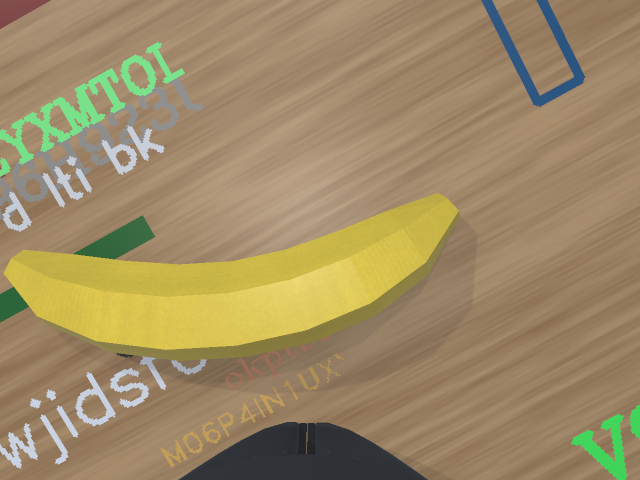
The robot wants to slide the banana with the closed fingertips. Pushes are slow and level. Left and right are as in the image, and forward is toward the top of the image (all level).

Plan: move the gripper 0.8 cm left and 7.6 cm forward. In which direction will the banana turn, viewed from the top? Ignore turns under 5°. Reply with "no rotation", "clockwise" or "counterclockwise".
counterclockwise
